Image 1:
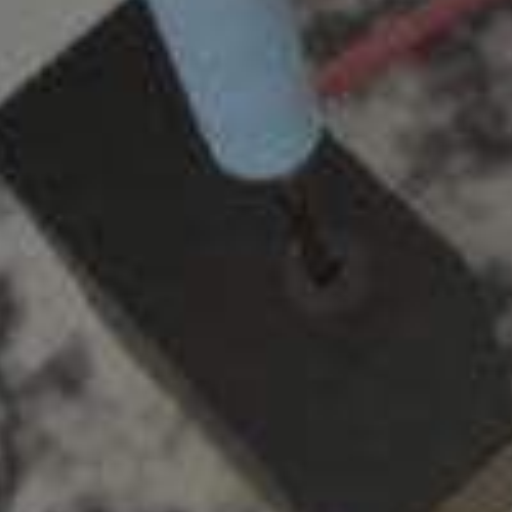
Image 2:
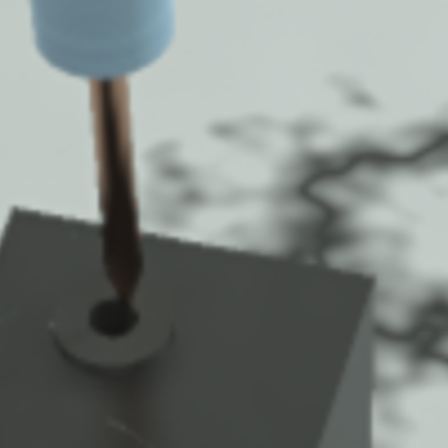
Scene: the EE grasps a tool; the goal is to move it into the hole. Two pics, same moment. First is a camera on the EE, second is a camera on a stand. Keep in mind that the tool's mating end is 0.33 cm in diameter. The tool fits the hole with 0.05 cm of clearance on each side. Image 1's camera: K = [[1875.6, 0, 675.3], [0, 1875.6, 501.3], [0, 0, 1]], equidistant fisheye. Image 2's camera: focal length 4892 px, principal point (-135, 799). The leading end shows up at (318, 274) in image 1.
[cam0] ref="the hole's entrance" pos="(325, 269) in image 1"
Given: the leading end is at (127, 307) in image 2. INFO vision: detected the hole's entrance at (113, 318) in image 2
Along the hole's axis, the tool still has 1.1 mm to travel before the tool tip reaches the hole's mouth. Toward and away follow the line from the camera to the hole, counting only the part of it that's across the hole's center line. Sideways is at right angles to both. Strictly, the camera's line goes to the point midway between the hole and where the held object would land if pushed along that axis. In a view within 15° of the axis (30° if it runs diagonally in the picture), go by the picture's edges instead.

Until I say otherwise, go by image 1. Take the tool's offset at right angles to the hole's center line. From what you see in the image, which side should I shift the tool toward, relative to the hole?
The right
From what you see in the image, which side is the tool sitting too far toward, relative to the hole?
The left
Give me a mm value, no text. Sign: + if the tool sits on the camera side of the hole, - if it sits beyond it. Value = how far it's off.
0.8
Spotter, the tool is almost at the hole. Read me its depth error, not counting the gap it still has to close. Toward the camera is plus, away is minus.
+0.8 mm
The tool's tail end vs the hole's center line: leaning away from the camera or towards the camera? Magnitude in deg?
towards, 2°
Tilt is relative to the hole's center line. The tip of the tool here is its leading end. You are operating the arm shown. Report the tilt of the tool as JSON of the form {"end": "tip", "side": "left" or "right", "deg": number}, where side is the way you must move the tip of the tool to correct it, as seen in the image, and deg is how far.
{"end": "tip", "side": "right", "deg": 3}
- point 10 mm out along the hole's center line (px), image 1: (305, 229)
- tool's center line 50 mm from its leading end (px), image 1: (230, 33)
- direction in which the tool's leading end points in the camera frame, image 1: [-0.01, 0.33, 0.94]
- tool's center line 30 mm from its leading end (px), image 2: (106, 55)
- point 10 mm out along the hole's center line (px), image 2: (109, 242)
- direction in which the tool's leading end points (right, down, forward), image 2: [0.10, 0.60, 0.79]
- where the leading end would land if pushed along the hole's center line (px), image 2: (127, 315)
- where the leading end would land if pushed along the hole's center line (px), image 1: (321, 278)
